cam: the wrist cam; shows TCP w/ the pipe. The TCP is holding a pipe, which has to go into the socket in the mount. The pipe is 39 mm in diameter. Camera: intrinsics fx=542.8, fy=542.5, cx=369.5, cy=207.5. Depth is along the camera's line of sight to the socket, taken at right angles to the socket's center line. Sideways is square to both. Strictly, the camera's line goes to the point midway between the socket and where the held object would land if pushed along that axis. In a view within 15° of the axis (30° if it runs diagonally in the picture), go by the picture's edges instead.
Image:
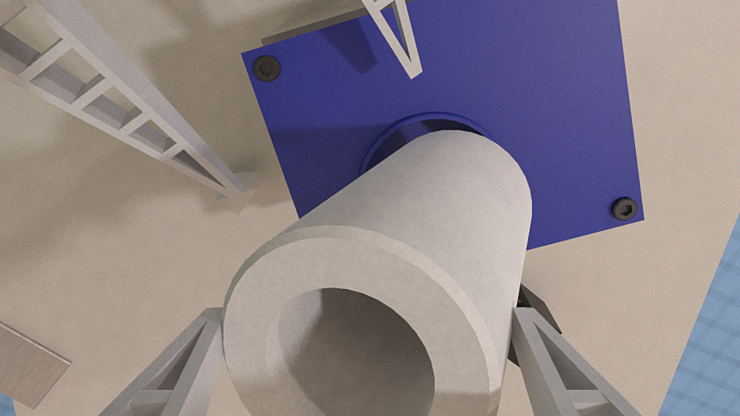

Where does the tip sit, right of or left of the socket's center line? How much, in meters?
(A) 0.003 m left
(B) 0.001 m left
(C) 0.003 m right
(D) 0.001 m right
C
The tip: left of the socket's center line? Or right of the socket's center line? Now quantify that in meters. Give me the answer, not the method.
right, 0.003 m
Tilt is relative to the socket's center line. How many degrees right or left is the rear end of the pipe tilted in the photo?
17° left.
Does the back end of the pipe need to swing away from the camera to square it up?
Yes
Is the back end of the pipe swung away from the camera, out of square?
No
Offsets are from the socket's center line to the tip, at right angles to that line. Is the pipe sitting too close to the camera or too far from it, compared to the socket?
Too far
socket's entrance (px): (434,190)
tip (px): (451,206)
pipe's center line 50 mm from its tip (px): (397,291)
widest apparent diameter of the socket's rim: 145 px
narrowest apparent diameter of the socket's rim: 135 px
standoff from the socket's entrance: 0.013 m
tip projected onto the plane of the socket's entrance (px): (444,191)
